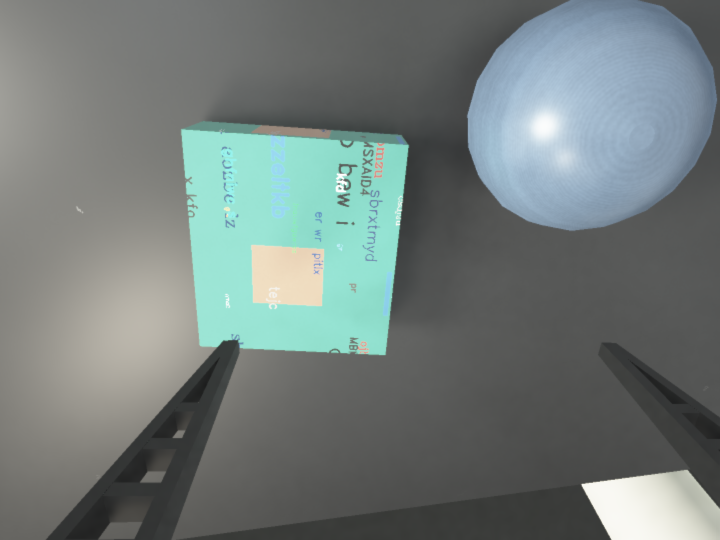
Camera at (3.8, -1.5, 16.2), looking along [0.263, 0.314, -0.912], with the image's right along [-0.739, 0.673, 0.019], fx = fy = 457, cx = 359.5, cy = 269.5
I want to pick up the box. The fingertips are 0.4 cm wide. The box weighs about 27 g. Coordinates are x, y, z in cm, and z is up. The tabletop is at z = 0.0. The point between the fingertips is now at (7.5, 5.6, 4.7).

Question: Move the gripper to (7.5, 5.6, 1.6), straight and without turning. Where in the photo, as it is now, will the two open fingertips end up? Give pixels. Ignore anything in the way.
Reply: (258, 297) and (556, 299)

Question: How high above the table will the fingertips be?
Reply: 1.6 cm

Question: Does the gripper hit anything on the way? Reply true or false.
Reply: true

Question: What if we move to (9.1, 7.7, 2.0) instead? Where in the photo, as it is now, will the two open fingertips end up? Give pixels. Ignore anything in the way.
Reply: (269, 366) and (556, 368)

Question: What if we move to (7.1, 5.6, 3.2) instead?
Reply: (257, 313) and (586, 316)

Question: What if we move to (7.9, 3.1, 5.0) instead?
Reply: (159, 305) and (547, 308)

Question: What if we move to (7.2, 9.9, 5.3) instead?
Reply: (345, 439) and (686, 440)

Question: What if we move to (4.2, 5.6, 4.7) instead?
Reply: (319, 277) and (702, 281)

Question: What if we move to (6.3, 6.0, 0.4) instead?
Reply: (294, 271) and (577, 274)
